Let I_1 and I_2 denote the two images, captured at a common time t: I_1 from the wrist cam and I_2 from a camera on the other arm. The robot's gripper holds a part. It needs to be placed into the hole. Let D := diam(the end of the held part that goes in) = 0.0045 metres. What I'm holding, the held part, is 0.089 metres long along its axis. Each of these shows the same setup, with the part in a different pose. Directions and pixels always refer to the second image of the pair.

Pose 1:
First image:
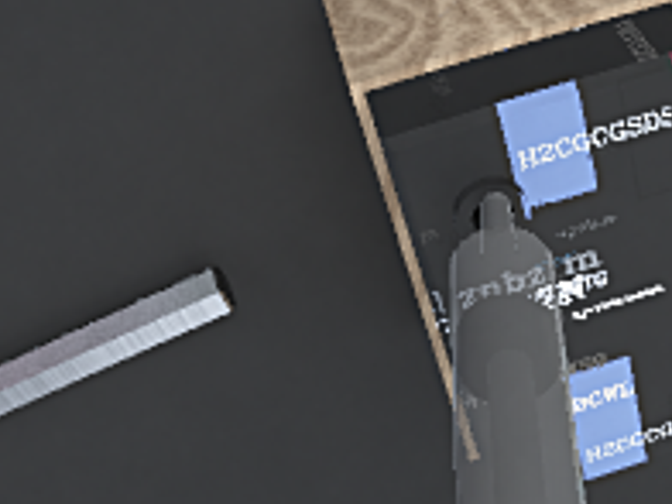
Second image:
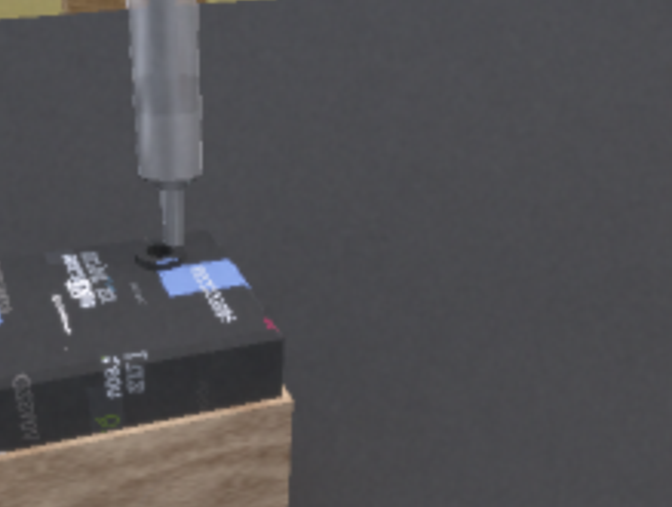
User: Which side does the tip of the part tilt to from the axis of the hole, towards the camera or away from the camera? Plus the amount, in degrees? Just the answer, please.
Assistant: 10.7° towards
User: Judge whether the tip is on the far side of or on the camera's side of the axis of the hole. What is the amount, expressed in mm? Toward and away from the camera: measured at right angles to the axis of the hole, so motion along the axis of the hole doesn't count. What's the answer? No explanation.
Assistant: 0.0 mm
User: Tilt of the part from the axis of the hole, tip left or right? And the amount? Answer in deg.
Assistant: 0.4° right
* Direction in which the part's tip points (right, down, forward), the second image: [0.00, 0.91, 0.42]

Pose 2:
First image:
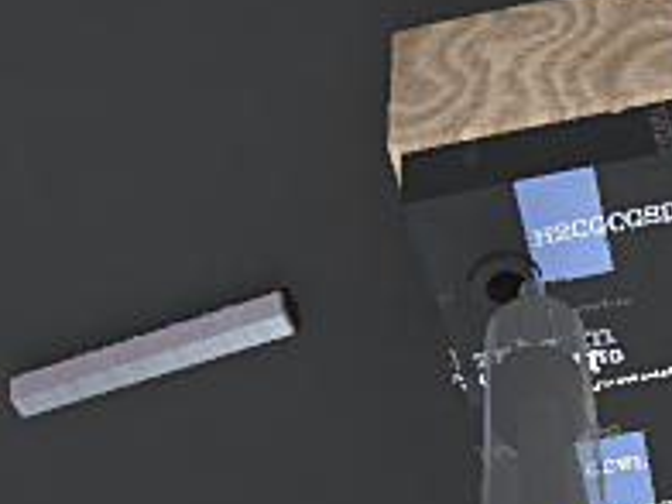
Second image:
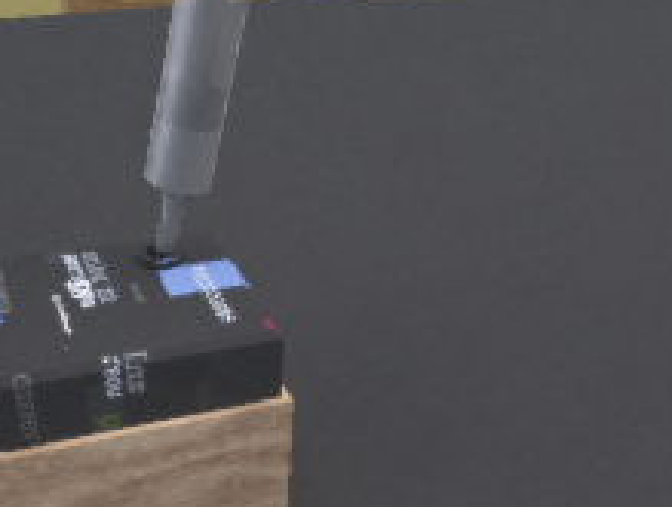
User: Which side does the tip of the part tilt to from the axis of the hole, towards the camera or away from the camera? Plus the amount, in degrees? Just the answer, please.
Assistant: 3.0° towards
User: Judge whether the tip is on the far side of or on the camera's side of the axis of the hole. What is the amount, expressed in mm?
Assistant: 3.5 mm to the camera's side
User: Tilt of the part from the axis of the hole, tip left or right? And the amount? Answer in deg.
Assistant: 12.3° left
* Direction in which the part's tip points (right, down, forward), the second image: [-0.23, 0.83, 0.50]
